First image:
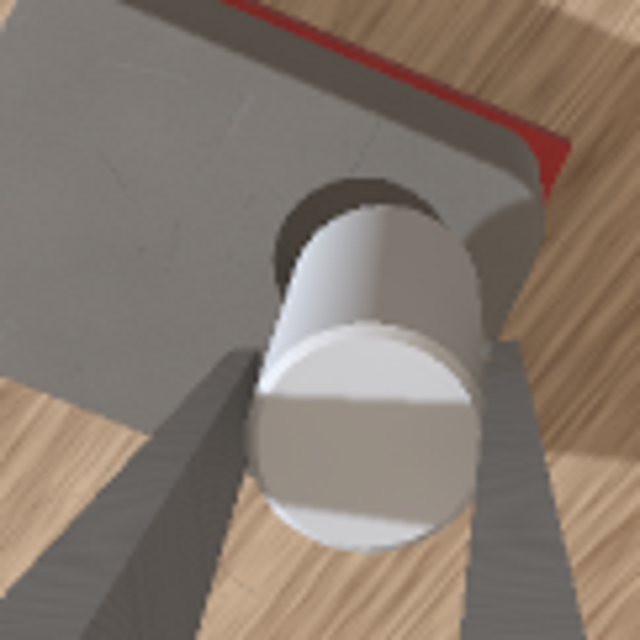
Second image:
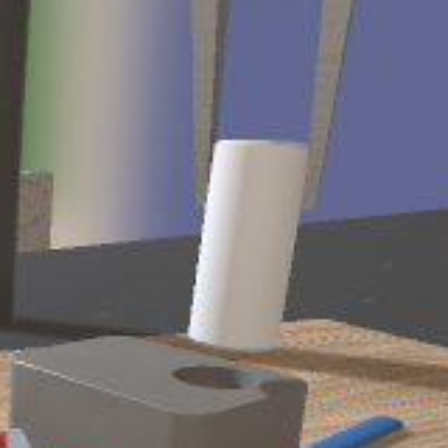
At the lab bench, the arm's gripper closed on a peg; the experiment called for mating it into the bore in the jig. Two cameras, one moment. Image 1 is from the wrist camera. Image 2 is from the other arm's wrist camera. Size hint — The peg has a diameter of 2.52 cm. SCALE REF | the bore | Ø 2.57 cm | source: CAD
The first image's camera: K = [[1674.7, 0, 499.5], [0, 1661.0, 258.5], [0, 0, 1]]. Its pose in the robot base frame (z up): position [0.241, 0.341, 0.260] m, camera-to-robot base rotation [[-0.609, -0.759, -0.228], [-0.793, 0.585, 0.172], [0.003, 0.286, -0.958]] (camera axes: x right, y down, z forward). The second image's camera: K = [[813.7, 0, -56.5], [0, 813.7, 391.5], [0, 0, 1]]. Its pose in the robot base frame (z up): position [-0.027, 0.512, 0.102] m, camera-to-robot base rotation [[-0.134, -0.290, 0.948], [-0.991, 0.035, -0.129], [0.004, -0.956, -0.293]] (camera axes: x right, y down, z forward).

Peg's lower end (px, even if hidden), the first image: [385, 294]
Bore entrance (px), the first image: [364, 264]
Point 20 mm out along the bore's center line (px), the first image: [352, 308]
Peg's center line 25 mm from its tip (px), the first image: [379, 349]
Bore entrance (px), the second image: [215, 377]
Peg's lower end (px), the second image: [231, 343]
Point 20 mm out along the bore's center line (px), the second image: [222, 312]
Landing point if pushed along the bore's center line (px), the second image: [227, 379]
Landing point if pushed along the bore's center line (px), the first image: [390, 270]
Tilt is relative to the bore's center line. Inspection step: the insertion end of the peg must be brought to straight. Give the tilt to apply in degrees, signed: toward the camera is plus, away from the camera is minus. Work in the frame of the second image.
-2°
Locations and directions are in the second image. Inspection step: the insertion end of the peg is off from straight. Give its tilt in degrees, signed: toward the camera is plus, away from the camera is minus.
2°
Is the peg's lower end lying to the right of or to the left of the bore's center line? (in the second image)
Right
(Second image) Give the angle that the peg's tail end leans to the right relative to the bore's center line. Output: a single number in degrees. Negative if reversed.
2
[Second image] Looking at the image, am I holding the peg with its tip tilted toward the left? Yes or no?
Yes
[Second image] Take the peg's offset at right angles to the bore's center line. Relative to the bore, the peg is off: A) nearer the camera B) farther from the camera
A
